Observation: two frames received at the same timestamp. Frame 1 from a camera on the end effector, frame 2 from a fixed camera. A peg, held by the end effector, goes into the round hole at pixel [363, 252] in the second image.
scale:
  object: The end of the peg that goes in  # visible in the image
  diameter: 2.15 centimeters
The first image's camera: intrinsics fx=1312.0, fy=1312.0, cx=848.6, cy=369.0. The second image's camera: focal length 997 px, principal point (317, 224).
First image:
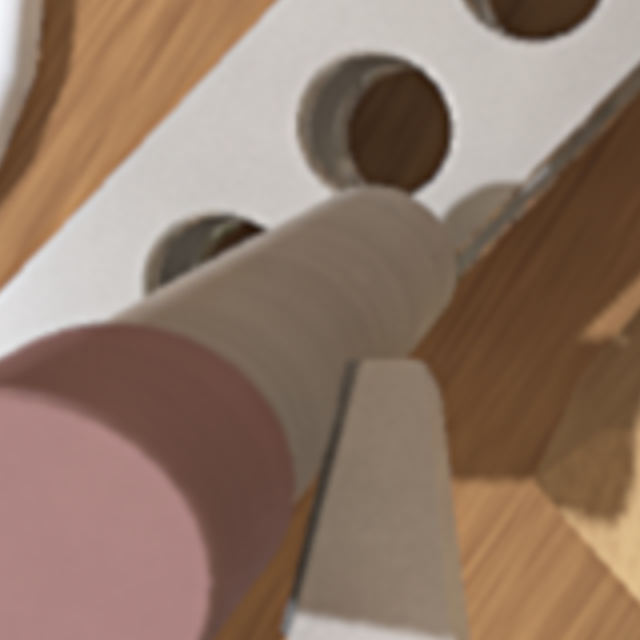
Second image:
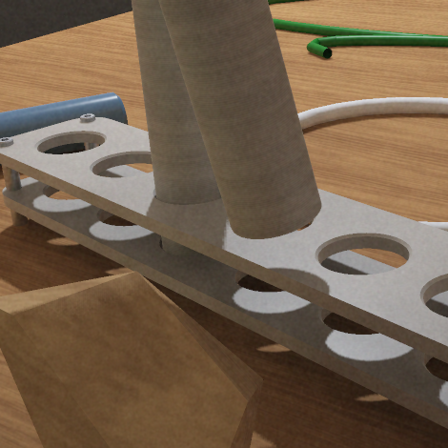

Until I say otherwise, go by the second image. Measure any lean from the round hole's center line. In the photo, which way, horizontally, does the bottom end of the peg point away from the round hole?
Right
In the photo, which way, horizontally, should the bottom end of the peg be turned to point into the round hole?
Left
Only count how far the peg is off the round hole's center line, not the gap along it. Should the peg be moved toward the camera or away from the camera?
away from the camera
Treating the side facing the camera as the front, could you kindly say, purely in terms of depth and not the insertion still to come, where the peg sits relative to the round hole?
In front of it
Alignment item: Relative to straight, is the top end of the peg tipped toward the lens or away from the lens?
The top end is tipped 5° toward the lens.
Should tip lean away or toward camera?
toward
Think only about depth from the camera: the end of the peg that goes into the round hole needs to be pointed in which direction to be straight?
Toward the camera
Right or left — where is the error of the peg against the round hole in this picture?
Left
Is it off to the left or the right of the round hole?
left
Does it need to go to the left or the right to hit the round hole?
right
